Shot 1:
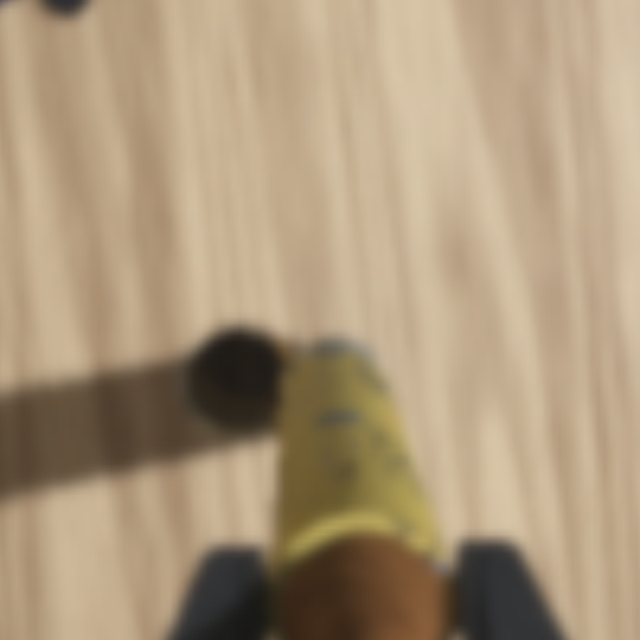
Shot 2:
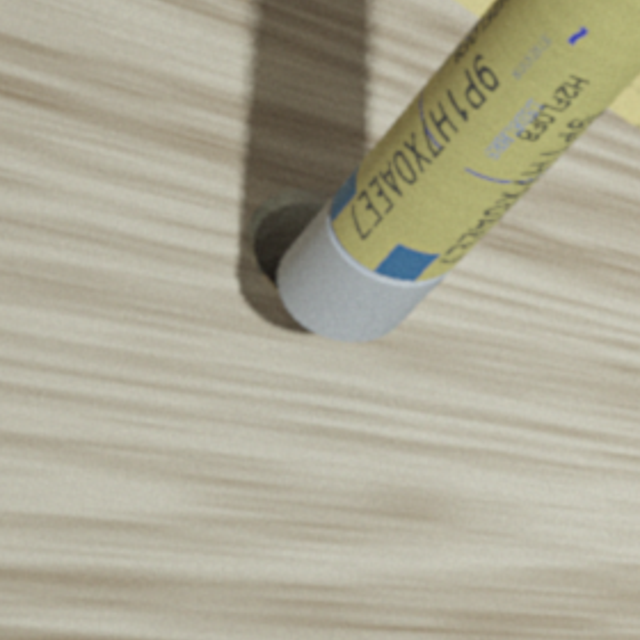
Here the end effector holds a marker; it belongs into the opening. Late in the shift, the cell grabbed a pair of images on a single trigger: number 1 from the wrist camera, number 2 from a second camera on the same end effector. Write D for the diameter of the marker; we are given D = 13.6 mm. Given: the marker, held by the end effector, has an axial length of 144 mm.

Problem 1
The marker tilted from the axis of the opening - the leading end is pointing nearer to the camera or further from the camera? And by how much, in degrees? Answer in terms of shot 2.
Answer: 1.4 degrees further
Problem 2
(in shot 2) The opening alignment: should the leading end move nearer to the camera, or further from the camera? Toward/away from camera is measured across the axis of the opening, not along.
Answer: further
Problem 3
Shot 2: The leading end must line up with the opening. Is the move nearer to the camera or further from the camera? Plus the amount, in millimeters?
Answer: 12 mm further
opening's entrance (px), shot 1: (237, 380)
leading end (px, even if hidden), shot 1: (334, 387)
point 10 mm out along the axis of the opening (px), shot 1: (232, 390)
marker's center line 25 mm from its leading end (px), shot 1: (337, 416)
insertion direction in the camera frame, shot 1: [0.03, -0.06, 1.00]
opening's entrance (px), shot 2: (323, 247)
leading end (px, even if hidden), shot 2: (342, 290)
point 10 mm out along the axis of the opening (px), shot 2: (360, 203)
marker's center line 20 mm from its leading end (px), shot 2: (426, 196)
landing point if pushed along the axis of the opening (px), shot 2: (298, 340)
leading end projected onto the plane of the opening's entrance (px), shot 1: (334, 376)
